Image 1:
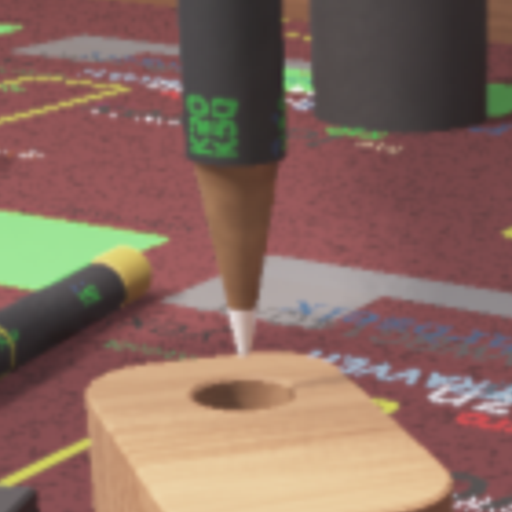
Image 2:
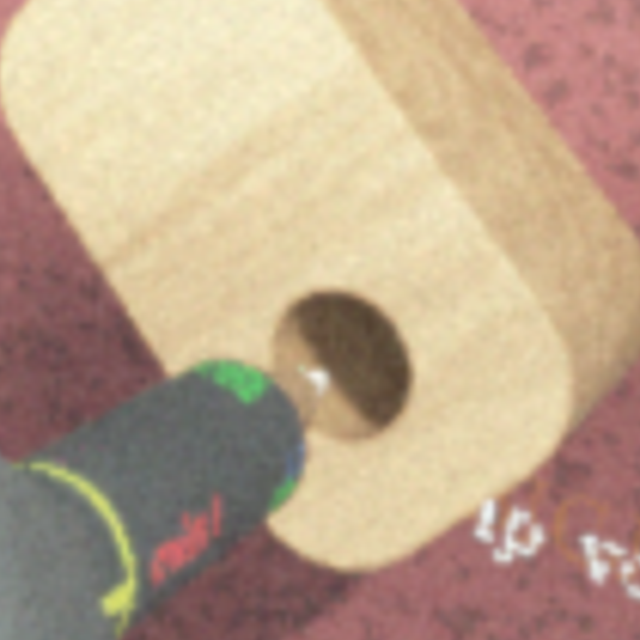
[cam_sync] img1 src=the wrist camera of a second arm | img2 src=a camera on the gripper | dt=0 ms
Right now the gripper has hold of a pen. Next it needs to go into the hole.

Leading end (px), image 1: (244, 355)
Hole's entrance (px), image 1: (244, 392)
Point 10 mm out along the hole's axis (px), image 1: (240, 307)
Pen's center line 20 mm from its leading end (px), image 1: (237, 179)
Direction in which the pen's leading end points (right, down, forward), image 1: [-0.04, 0.92, 0.39]
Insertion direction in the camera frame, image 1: [-0.04, 0.92, 0.39]
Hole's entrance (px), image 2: (337, 366)
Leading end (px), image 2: (320, 378)
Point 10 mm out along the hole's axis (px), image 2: (302, 390)
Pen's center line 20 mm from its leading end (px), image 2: (243, 430)
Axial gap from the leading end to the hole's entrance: 4.4 mm
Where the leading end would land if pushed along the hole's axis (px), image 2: (335, 368)
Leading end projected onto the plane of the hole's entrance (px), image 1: (246, 392)
